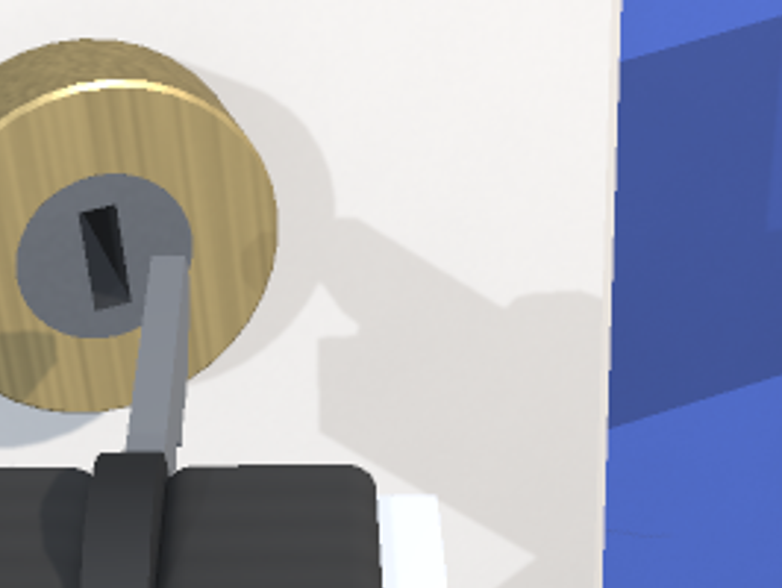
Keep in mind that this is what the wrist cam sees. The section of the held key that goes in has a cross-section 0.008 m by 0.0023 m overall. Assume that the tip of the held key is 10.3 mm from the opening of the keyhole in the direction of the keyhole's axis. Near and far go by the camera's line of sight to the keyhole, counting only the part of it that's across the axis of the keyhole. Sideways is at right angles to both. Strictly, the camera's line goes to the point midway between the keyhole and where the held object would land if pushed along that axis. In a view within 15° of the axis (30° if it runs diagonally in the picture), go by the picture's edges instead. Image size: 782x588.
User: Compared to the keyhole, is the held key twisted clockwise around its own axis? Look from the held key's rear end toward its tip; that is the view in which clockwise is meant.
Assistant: yes

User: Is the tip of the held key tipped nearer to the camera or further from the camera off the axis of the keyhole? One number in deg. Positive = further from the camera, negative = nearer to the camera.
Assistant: 9

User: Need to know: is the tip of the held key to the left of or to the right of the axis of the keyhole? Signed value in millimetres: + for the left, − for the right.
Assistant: -3.3

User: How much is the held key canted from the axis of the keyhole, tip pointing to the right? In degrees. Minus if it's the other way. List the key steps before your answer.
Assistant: Tip at [173, 286]
30 mm back along its center line: [145, 532]
If it were straight, that would be at [313, 524]
The difference has a component of 149.1 px to the left
At about 17.13 px/mm, that's 149.1 / 17.13 = 8.7 mm
Its rear end leans asin(8.7 / 30) = 17° that way, so its tip points to the right
Answer: 17

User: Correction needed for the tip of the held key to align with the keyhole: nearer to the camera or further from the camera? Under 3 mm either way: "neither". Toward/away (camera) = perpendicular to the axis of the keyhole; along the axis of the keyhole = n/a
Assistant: neither

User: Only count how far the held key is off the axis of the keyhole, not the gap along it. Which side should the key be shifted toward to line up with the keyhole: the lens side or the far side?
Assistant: the far side

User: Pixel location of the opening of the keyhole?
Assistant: [105, 258]

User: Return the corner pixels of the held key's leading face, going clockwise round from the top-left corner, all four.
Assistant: [156, 272], [188, 271], [190, 301], [158, 301]

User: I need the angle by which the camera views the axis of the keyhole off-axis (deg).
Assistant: 31

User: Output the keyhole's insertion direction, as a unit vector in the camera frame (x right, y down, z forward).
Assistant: [-0.28, -0.57, 0.78]

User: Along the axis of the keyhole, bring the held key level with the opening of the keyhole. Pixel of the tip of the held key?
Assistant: [136, 223]
